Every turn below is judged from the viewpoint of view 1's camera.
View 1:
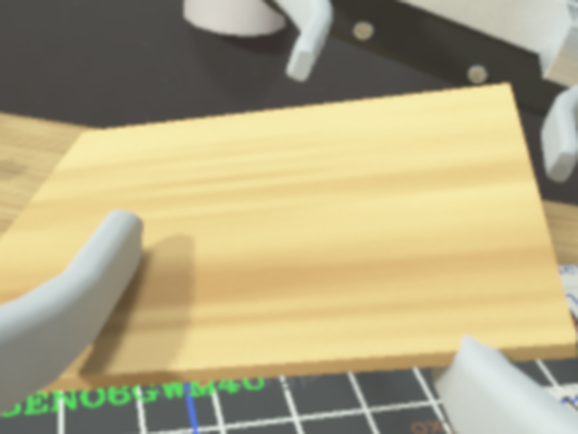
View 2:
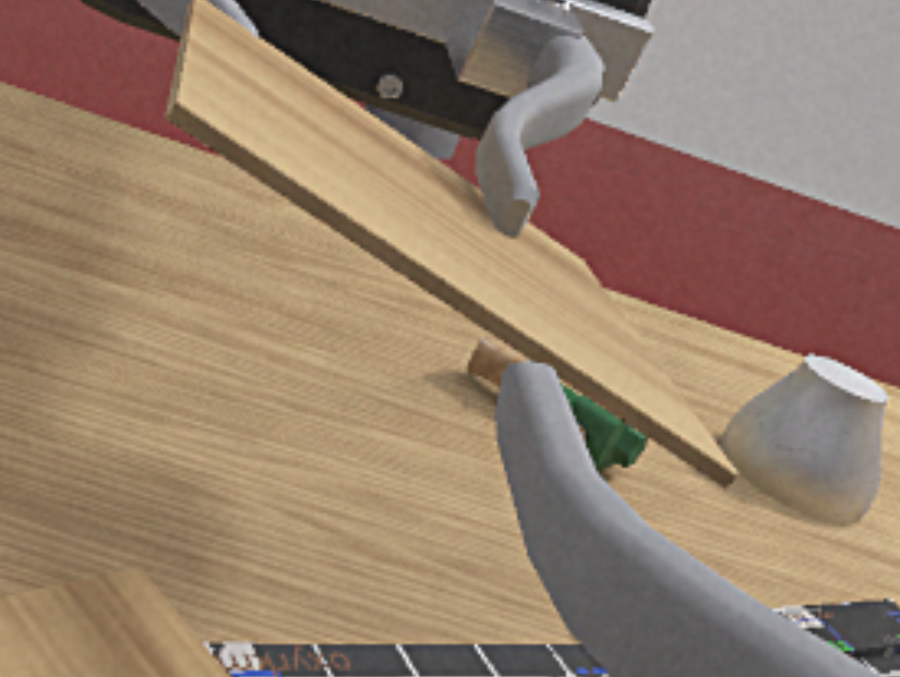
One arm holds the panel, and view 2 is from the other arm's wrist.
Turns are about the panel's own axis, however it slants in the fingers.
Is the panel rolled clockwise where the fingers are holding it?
No

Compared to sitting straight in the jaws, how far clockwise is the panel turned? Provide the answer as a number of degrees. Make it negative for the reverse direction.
-16
